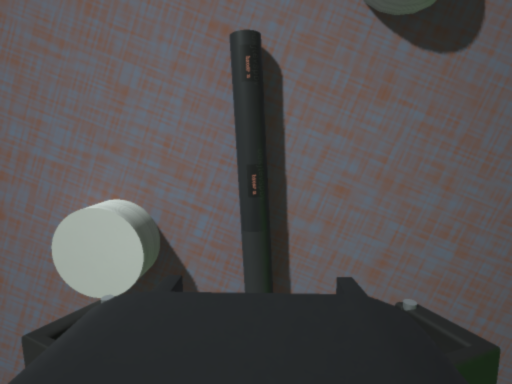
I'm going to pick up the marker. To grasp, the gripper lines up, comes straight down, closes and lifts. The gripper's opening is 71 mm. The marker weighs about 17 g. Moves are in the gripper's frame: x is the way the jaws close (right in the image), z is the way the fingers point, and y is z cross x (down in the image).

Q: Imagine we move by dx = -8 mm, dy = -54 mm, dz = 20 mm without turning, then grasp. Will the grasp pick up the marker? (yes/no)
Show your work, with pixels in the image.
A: Open fingertips: (173, 166) and (314, 165)
Their height above the table: 18 mm
Way in: clear.
Between the pads: nothing. They close 2 mm short of it.
Answer: no
